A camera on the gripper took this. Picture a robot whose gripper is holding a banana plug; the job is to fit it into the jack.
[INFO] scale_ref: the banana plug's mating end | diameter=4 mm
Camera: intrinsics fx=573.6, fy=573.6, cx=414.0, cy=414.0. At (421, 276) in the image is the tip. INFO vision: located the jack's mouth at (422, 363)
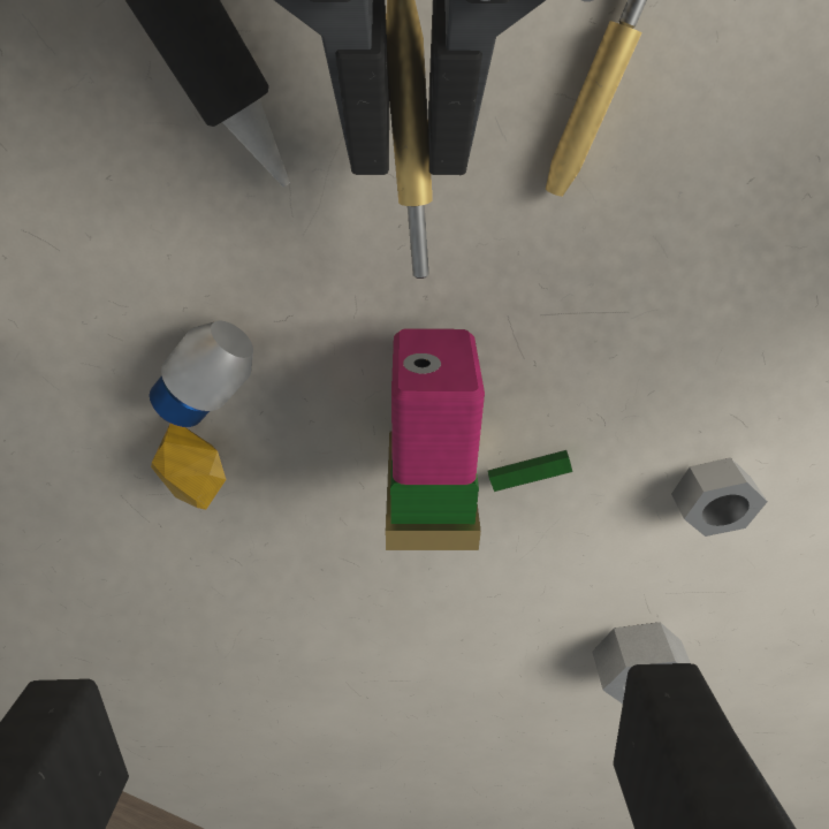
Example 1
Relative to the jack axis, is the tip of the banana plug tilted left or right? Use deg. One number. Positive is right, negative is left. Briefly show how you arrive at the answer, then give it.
Tip at (421, 276)
50 mm back along its center line: (403, 32)
If it were straight, that would be at (426, 32)
The difference has a component of 22.9 px left
At about 5.15 px/mm, that's 22.9 / 5.15 = 4.4 mm
Its rear end leans asin(4.4 / 50) = 5° that way, so its tip points right
Answer: 5

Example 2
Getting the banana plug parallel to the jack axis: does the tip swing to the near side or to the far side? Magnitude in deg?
2° to the far side

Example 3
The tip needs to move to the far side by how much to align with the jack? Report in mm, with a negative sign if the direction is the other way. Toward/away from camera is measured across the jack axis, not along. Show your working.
Tip at (421, 276), jack at (422, 363)
Gap along the axis ≈ 23.8 mm
Pushed straight in, it lands at (419, 359)
Its miss has a component of 3.9 px to the far side
Scale that way ≈ 1.98 px/mm
Offset = 3.9 / 1.98 = 2.0 mm
Answer: -2.0

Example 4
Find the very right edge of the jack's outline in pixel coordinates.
(430, 363)

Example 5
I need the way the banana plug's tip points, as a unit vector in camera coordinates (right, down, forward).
[0.08, 0.81, 0.58]

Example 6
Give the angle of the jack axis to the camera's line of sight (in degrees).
58
